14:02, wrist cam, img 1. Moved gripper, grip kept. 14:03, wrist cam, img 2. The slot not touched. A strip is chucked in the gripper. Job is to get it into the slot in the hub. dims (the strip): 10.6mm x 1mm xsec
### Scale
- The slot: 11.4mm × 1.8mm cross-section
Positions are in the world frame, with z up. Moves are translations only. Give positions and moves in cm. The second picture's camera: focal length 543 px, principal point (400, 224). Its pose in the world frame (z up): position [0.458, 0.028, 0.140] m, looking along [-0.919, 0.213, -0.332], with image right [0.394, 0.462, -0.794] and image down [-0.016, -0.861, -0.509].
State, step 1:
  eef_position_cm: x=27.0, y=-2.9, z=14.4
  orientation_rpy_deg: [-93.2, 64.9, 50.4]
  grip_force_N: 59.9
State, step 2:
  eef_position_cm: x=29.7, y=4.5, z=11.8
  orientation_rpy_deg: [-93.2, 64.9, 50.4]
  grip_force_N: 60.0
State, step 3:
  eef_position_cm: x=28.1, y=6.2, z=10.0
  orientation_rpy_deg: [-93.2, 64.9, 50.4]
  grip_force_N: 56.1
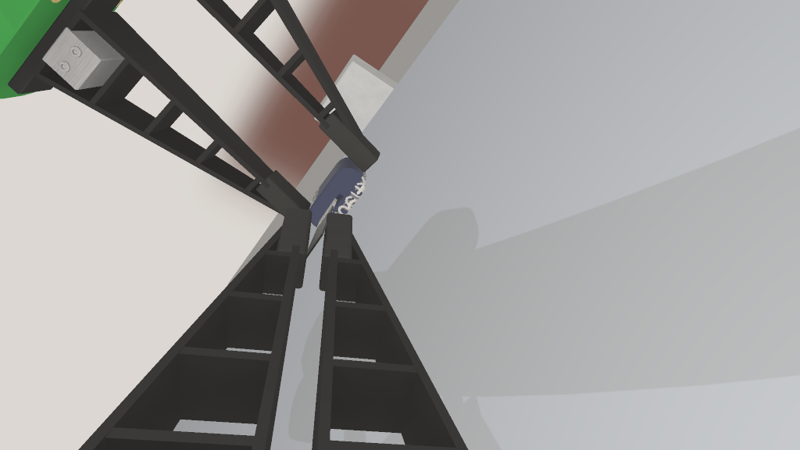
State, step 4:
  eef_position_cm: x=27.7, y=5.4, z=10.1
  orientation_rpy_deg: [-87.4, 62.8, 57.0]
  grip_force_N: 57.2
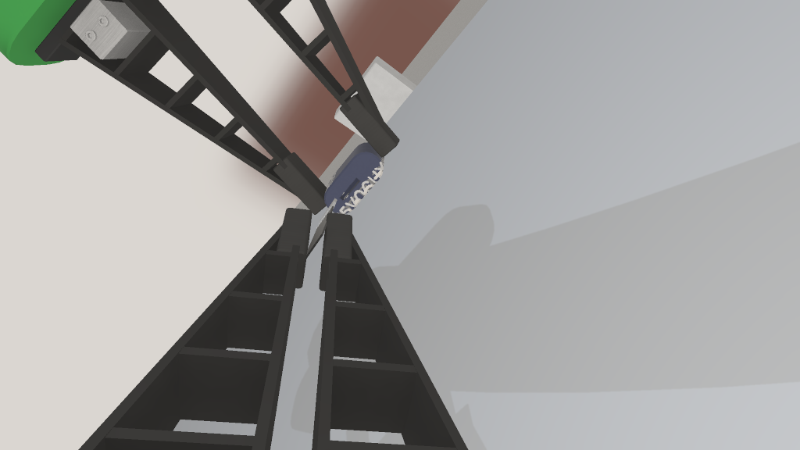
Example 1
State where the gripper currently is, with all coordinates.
x=27.7, y=5.4, z=10.1

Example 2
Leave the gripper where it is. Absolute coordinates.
x=27.7, y=5.4, z=10.1

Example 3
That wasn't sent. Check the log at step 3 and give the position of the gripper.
x=28.1, y=6.2, z=10.0
